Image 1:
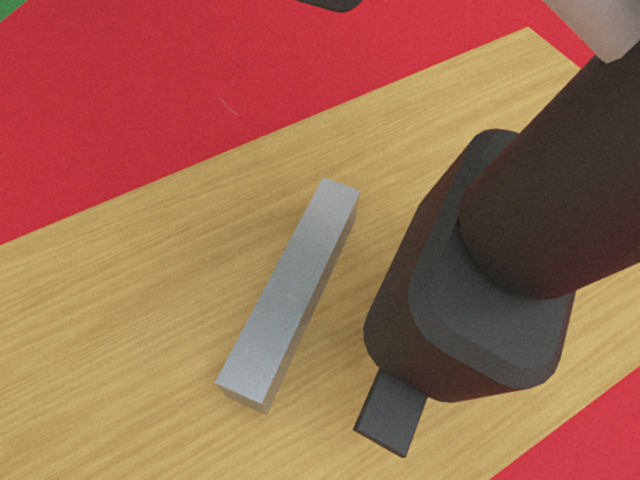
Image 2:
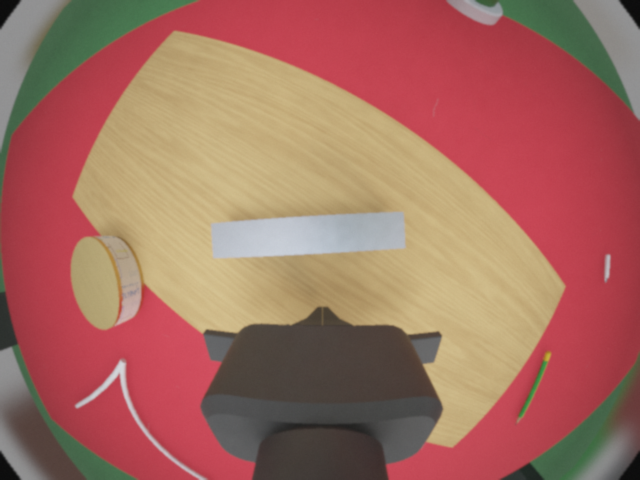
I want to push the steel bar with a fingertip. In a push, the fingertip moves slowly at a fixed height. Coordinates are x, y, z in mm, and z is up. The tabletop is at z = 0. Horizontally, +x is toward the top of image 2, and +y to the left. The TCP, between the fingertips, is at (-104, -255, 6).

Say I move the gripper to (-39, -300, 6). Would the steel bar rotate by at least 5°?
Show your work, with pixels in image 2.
The push goes from (322, 308) to (387, 218).
In image 2, it goes mostly up.
The center of mass is at (307, 235).
The push's line passes right of the center of mass.
Pushing up, right of the center of mass, turns it counterclockwise.
Answer: Yes
